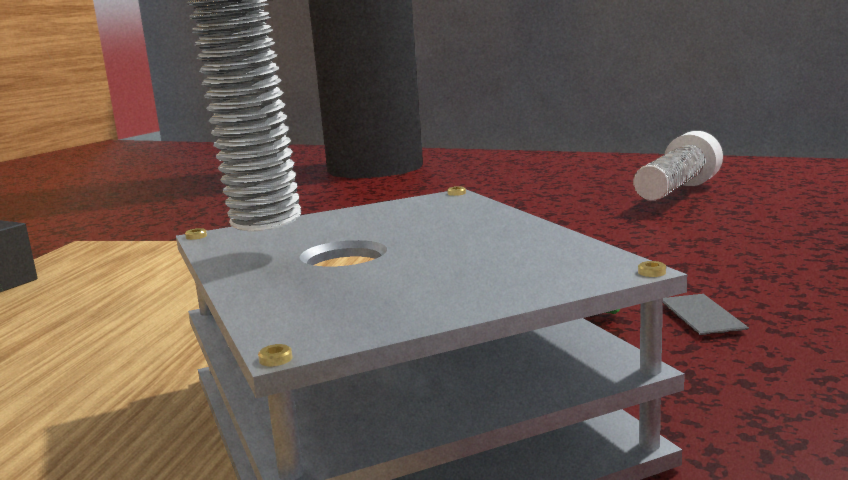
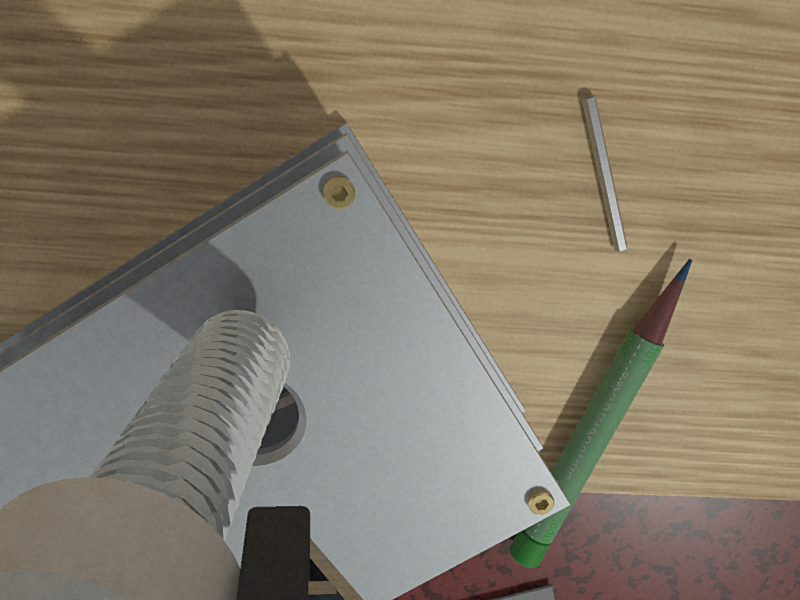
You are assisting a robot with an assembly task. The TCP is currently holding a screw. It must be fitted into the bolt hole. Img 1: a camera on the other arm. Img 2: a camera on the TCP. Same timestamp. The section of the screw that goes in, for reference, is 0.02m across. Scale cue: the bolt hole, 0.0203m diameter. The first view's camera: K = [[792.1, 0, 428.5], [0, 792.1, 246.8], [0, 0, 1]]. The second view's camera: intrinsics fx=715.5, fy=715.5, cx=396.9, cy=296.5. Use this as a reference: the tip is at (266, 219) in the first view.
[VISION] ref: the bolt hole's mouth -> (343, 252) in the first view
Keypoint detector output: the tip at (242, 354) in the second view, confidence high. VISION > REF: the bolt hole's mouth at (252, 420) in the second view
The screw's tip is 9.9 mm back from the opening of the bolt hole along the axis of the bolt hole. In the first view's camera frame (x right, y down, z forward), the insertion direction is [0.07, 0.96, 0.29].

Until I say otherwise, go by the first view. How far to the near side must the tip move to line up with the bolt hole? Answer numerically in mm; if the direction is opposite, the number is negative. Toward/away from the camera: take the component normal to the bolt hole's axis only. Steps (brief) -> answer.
The first view: tip at (266, 219), bolt hole at (343, 252)
The second view: tip at (242, 354), bolt hole at (252, 420)
Let g be the gap along the axis, d the offset away from the first view's camera, and s the offset to the right in the first view
s ≈ -19.7 mm
In the first view it looks 11.2 mm out along the axis: 0.96 g + 0.28 d + 0.01 s = 11.2
In the second view it looks -4.9 mm across the axis (right is positive): 0.84 d + 0.54 s = -4.9
Solving: g = 9.9 mm, d = 6.8 mm
Answer: 6.8

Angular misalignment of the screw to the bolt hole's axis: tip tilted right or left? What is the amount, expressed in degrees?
Right, 2°

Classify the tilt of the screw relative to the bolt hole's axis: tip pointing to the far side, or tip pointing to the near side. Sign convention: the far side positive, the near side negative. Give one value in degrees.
5
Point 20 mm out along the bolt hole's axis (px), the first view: (336, 180)
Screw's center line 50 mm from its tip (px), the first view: (232, 31)
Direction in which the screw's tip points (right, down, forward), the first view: [0.09, 0.92, 0.38]
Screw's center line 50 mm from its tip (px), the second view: (155, 512)
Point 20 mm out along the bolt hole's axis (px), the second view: (240, 472)
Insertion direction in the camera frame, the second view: [-0.07, -0.35, 0.93]
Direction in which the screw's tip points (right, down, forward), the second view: [0.03, -0.35, 0.94]
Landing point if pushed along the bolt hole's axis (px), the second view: (248, 334)
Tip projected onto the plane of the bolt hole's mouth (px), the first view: (270, 254)

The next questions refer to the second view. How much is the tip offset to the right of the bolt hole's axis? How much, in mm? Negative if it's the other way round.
-5.5

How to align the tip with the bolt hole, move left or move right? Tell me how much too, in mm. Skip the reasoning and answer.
Right, 5.5 mm
